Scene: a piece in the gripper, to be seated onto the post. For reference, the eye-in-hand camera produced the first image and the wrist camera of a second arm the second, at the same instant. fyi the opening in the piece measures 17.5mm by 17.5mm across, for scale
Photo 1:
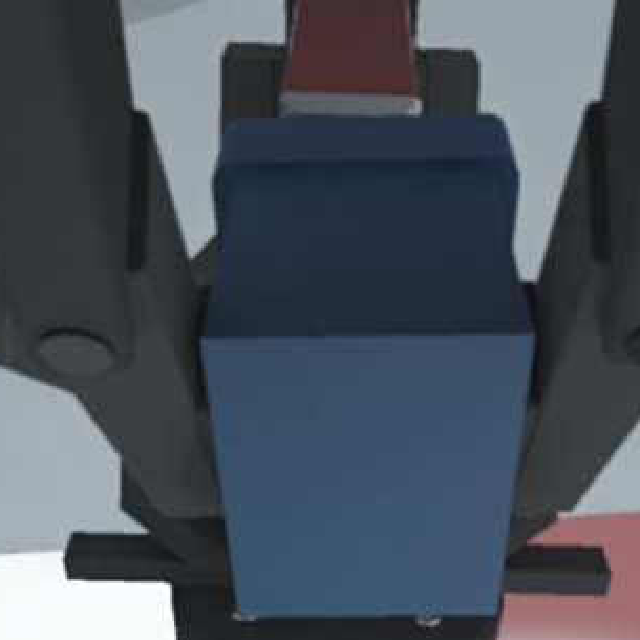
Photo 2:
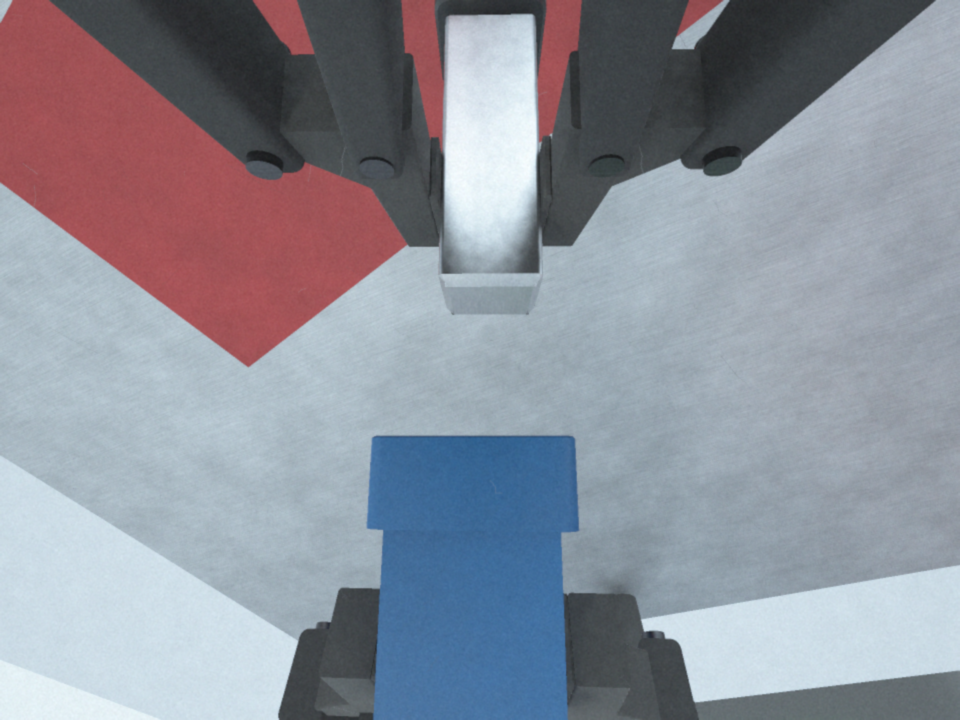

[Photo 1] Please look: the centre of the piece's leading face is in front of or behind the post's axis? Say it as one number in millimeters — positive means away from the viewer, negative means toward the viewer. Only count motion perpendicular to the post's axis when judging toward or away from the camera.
0
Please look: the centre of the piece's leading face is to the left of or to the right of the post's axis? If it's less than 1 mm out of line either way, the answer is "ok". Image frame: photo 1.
Right
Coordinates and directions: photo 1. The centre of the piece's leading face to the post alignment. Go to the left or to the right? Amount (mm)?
Left, 2 mm
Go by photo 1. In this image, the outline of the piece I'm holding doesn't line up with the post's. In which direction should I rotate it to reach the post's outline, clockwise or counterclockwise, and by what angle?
Clockwise, 2.7°.
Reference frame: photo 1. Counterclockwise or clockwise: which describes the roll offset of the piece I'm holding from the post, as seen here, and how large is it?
Counterclockwise, 2.7°.
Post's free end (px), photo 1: [348, 178]
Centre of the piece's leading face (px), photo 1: [365, 264]
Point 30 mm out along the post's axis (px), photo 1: [346, 283]
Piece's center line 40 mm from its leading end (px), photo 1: [367, 472]
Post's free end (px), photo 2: [490, 301]
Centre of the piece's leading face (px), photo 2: [478, 441]
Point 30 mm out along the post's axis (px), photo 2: [490, 473]
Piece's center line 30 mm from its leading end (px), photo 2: [477, 641]
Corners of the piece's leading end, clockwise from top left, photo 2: [367, 435], [577, 435], [556, 445], [411, 445]
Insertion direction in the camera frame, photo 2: [0.00, -0.97, 0.23]
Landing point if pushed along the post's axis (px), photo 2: [479, 301]
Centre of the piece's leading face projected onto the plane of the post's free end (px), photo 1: [364, 179]
